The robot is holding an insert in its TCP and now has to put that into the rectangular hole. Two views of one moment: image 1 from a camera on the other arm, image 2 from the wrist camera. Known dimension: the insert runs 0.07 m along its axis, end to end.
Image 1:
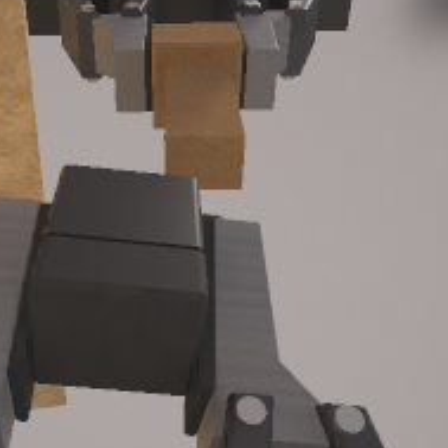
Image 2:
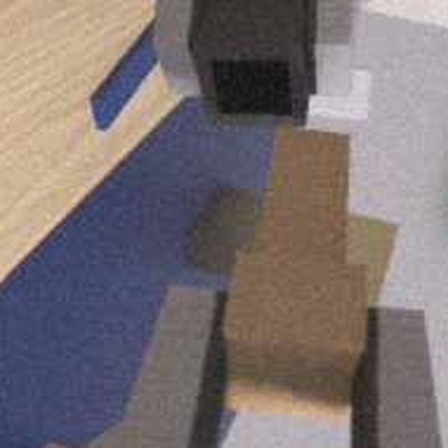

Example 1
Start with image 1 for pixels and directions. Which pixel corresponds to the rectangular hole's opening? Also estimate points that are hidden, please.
x=126, y=219

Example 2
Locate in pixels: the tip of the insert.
x=203, y=163

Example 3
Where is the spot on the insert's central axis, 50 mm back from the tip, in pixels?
x=196, y=86

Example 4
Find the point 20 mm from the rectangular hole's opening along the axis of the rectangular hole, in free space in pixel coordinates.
x=130, y=175

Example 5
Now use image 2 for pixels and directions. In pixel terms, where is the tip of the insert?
x=311, y=152

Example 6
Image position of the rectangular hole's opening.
x=252, y=88

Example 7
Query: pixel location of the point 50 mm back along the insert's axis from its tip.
x=297, y=303

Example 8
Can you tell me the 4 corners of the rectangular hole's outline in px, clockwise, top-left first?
x=209, y=60, x=288, y=60, x=292, y=115, x=219, y=114

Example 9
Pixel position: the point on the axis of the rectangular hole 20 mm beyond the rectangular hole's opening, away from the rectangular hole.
x=243, y=135

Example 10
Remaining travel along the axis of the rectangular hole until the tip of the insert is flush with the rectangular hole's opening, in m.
0.0188 m

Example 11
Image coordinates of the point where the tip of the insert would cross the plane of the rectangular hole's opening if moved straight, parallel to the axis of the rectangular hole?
x=315, y=108

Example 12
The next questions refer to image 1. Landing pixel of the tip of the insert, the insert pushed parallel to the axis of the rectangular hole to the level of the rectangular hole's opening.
x=208, y=204

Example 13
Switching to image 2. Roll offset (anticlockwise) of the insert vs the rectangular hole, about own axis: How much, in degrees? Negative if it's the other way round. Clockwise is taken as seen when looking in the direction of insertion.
-7.1

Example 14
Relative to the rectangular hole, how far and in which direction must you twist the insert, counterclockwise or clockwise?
Twist it 7.1° counterclockwise.

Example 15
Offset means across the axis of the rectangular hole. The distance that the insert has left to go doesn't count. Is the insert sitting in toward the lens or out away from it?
out

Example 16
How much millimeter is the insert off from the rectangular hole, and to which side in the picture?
17.2 mm to the right

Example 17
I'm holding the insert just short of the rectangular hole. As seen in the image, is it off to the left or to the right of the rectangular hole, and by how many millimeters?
To the right, 17.2 mm

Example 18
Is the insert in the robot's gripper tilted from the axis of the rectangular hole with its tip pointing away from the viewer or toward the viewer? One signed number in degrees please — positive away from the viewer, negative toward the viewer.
0.0

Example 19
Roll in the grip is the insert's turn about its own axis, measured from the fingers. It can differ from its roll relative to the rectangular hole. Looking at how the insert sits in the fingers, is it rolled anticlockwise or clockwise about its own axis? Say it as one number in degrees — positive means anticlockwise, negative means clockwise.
0.0

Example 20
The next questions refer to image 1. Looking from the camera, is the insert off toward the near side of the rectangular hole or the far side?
Near side
